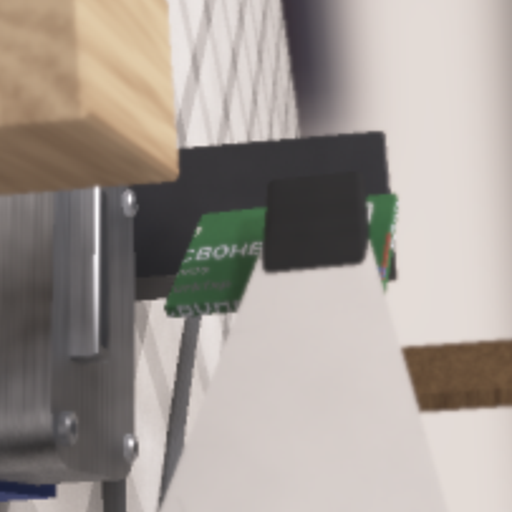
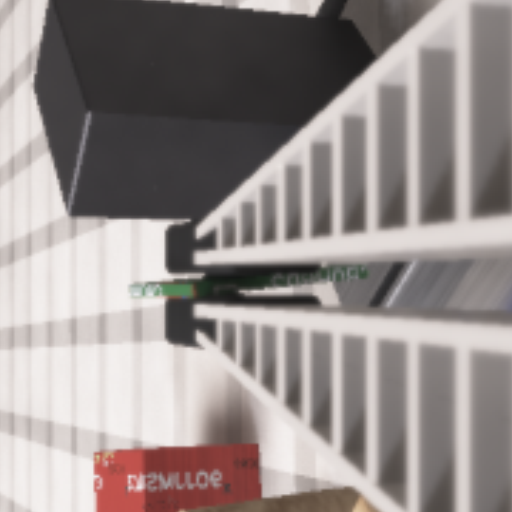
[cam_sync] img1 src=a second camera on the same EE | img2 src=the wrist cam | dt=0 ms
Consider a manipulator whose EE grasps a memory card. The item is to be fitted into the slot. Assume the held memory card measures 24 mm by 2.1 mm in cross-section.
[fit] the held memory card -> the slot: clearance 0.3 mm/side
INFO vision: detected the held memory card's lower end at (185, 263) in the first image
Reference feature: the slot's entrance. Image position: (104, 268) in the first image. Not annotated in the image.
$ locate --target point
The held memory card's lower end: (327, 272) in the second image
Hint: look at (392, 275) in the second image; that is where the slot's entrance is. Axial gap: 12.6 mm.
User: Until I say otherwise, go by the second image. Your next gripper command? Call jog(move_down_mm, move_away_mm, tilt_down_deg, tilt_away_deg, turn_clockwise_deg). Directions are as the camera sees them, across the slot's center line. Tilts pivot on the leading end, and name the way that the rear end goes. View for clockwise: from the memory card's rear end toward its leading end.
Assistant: jog(0.3, 0.0, -6, 7, -40)
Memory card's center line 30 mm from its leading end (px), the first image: (378, 244)
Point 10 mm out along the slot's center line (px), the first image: (168, 263)
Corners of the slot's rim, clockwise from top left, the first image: (101, 189), (106, 194), (106, 349), (101, 345)
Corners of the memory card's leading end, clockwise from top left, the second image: (290, 267), (367, 264), (368, 277), (291, 278)
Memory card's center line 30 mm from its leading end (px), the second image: (170, 289)
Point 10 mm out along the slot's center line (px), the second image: (341, 274)
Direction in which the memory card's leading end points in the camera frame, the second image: [0.88, -0.10, 0.46]
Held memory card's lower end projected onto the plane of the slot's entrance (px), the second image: (392, 273)
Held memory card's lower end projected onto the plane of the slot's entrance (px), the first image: (104, 269)
